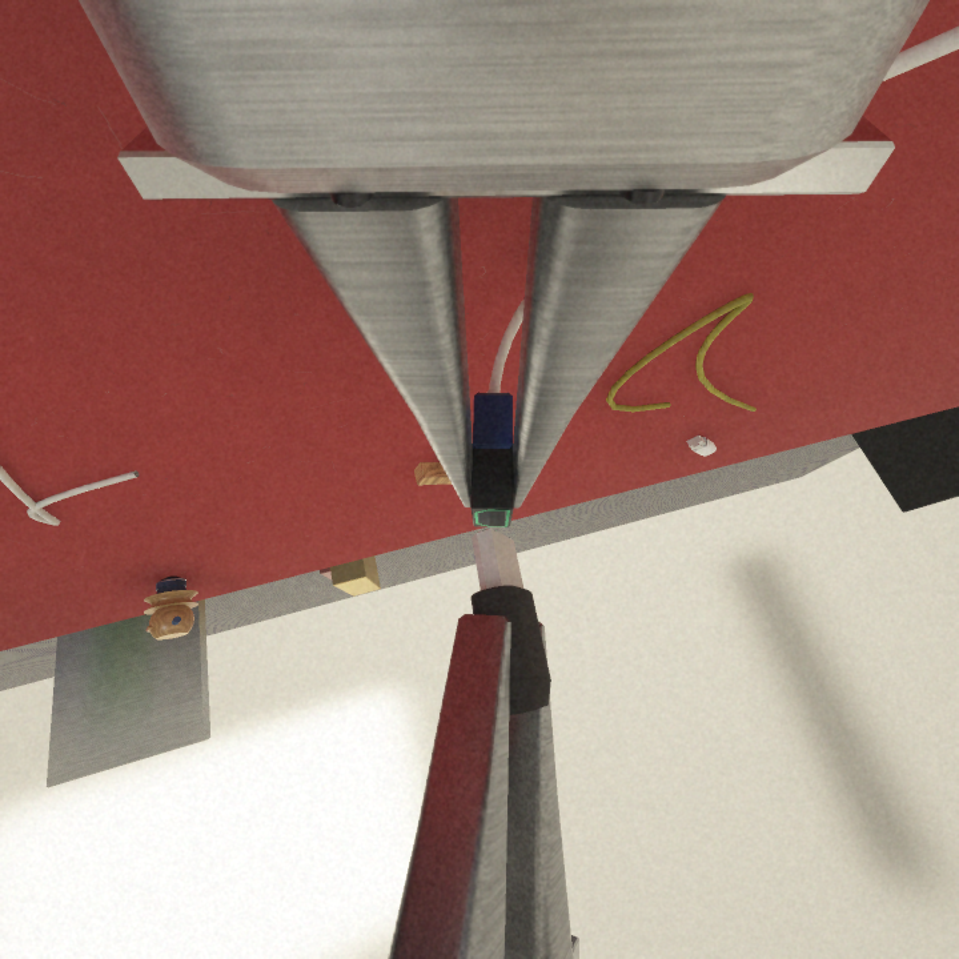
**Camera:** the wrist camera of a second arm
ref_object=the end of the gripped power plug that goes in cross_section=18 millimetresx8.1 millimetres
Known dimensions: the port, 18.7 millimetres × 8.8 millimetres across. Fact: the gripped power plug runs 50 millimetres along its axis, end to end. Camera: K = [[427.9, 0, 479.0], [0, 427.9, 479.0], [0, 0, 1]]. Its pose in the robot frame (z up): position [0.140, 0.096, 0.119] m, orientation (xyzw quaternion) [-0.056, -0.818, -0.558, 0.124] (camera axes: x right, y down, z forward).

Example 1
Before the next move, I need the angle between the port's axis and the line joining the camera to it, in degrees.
75°

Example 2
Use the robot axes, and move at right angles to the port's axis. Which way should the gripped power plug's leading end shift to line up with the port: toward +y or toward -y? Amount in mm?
-y, 5.5 mm

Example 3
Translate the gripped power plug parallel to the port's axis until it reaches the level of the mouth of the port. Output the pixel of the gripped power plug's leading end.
(491, 523)

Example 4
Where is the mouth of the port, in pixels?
(492, 518)

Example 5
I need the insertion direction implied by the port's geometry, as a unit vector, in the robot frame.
[-0.28, -0.03, -0.96]

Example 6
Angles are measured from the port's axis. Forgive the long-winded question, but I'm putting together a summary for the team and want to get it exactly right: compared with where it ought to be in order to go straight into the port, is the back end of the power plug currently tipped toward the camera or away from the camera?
Toward

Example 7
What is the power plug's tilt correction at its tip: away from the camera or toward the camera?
The tip needs 5° toward the camera.

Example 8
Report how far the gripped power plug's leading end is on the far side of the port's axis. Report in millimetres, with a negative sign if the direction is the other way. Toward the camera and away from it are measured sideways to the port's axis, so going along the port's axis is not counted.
+5.5

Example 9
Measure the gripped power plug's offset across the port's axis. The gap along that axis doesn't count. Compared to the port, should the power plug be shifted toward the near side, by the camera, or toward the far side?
Toward the near side, 5.5 mm.

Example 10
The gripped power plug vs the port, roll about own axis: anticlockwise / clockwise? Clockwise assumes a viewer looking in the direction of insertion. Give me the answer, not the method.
anticlockwise

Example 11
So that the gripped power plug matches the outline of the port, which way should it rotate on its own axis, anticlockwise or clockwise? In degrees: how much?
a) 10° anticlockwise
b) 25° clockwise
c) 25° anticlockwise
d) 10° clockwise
b

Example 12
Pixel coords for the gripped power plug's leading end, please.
(491, 537)

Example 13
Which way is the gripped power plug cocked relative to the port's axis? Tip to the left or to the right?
left

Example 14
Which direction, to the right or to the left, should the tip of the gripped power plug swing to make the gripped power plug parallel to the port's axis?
right

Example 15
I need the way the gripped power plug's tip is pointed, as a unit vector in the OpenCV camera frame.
[-0.17, -0.89, 0.43]

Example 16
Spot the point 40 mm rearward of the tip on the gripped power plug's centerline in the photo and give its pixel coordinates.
(516, 671)

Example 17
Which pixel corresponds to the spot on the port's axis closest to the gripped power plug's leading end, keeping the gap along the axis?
(491, 533)

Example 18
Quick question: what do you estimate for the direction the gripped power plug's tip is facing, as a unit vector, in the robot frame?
[-0.10, 0.08, -0.99]

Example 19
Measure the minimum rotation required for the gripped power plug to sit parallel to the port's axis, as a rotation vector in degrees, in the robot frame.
[-6, 10, 1]

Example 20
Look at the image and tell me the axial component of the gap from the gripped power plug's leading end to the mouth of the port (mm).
4.8 mm

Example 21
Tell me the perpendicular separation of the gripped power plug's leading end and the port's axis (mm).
5.5 mm
